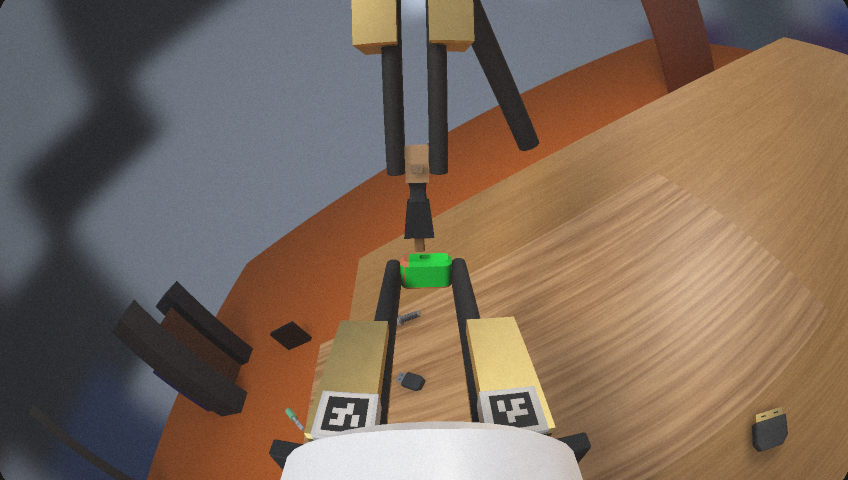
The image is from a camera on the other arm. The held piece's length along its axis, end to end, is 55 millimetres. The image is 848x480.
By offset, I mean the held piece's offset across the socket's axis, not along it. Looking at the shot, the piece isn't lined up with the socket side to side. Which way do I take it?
Right
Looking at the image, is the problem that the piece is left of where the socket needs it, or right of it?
It's left of it.
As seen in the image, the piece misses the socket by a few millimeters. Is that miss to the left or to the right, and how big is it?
To the left, 2.7 mm
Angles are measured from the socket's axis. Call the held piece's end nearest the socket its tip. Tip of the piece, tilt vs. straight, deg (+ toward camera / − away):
4°
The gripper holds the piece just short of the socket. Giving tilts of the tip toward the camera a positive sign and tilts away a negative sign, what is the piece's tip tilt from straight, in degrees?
+4°
